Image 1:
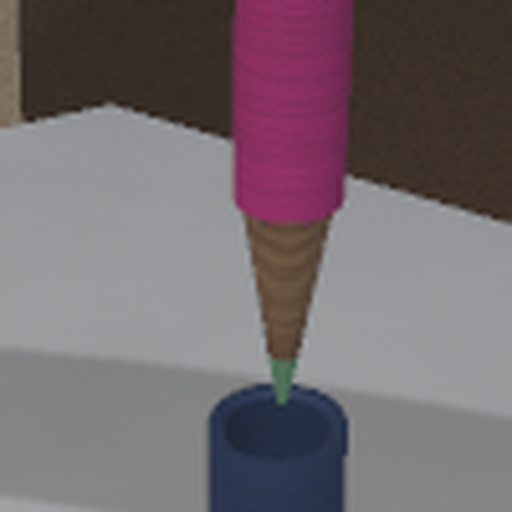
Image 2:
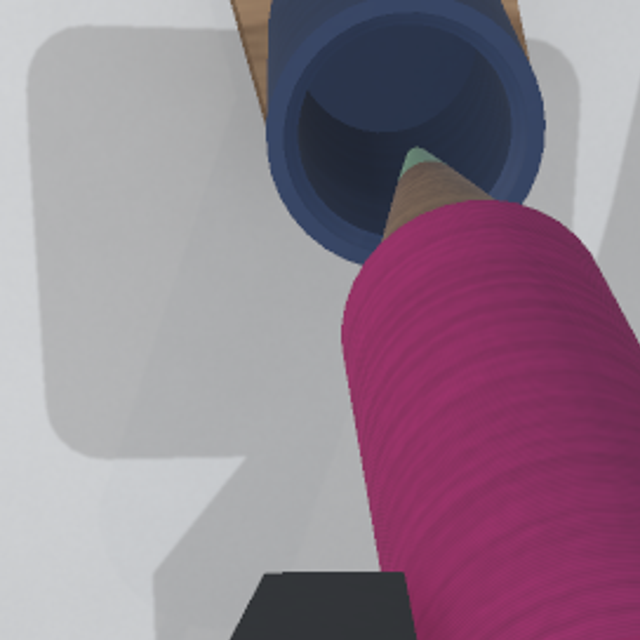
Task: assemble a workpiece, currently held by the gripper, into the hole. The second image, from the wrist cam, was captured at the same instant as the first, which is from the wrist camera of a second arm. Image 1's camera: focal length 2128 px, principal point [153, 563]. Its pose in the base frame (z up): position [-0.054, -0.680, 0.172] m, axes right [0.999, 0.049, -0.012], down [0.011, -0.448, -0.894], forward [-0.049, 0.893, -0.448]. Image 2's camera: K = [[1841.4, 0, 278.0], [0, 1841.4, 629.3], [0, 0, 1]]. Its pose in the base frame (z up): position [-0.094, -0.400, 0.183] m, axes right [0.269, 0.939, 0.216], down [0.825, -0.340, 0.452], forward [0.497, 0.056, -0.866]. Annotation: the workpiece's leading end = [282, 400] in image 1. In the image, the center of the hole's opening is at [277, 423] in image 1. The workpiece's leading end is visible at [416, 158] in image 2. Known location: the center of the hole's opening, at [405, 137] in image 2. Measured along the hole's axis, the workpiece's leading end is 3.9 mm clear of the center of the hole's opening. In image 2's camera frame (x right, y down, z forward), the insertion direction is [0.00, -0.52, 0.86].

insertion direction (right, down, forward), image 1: [0.02, 0.77, 0.64]
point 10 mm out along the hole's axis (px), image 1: [278, 370]
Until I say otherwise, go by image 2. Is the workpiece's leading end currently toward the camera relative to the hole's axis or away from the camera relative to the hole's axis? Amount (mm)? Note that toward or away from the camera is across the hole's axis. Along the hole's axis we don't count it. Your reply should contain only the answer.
away, 1 mm
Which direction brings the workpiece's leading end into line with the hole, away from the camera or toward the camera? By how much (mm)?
toward, 1 mm
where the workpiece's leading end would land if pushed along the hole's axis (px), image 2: [413, 143]
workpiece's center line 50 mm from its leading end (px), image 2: [509, 430]
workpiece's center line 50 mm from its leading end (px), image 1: [290, 106]
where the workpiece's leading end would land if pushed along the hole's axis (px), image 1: [281, 421]
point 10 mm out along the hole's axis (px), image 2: [413, 176]
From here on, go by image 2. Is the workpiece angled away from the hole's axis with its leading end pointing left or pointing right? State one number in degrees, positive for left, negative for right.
2
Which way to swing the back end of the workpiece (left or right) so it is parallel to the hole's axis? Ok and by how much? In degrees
left, 2°
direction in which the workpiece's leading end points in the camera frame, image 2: [-0.04, -0.52, 0.86]
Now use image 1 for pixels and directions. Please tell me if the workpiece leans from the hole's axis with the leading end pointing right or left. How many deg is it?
left, 1°
